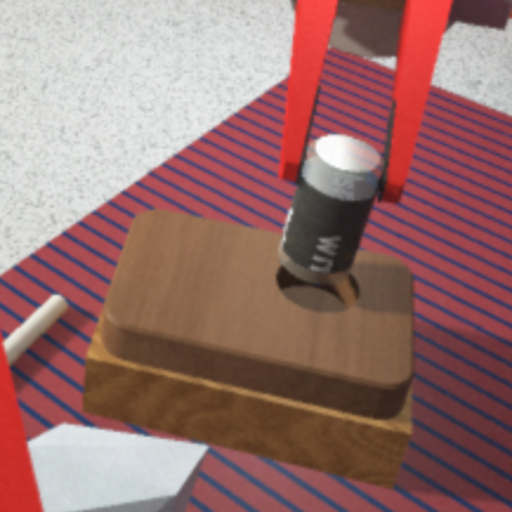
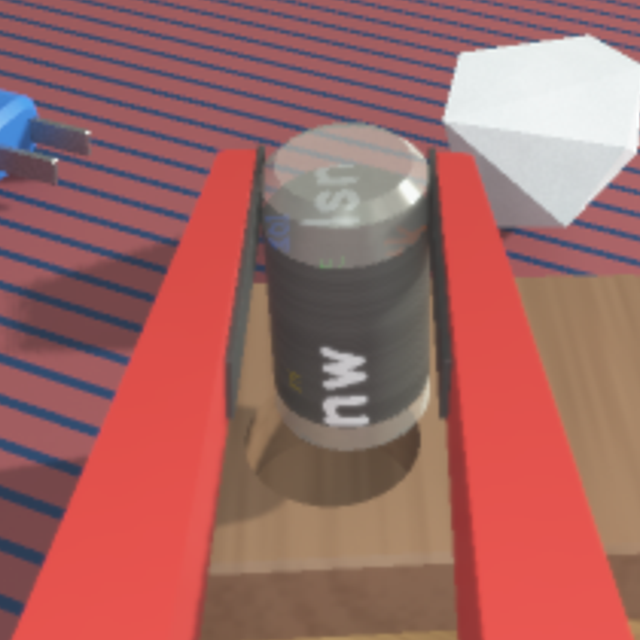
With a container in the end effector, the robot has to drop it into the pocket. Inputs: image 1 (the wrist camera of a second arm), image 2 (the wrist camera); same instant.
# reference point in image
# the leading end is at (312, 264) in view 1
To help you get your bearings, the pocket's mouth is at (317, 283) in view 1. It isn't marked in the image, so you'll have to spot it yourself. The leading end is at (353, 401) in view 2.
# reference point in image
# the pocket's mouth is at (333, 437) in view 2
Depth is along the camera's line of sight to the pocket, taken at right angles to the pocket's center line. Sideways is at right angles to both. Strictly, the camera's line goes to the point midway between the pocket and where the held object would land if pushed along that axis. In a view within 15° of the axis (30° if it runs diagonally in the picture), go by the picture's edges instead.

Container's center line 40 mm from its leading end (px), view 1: (347, 155)
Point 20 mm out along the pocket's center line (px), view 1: (330, 232)
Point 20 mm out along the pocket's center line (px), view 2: (336, 327)
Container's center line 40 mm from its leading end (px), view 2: (344, 167)
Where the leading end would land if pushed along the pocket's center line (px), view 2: (352, 437)
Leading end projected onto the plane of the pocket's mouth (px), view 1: (308, 281)
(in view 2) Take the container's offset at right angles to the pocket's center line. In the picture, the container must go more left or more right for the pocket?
More left
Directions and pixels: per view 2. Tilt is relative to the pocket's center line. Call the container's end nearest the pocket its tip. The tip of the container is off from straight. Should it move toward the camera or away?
toward
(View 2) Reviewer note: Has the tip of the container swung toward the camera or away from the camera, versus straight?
The tip has swung 2° away from the camera.
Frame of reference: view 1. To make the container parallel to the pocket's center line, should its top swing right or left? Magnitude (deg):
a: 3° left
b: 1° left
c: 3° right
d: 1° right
a
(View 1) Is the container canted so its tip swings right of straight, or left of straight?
Left
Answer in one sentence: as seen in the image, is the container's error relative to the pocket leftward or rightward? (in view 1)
Its error is leftward.
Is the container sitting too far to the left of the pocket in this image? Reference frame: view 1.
Yes
